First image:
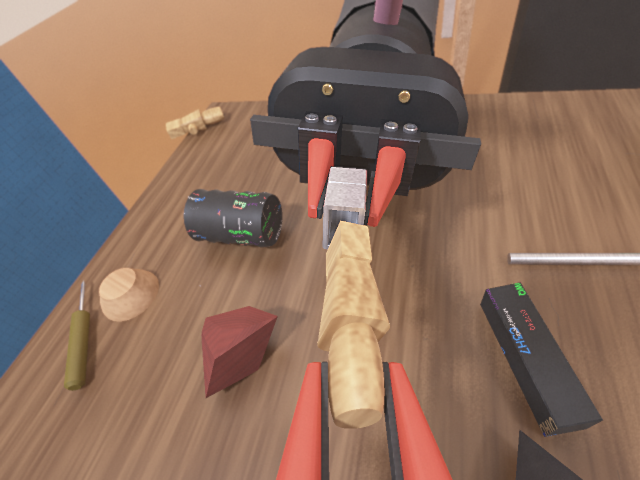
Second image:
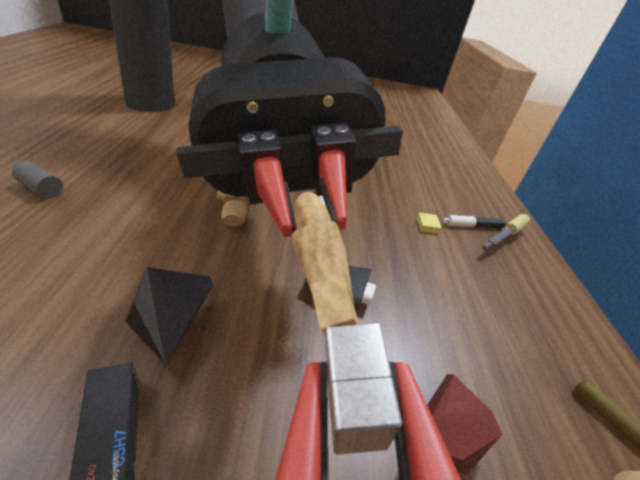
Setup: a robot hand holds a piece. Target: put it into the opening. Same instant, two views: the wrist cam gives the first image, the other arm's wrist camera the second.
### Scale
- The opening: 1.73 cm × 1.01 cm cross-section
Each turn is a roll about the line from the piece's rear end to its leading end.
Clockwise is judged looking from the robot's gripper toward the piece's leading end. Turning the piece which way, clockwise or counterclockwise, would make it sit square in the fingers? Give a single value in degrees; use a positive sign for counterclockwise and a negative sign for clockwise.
15
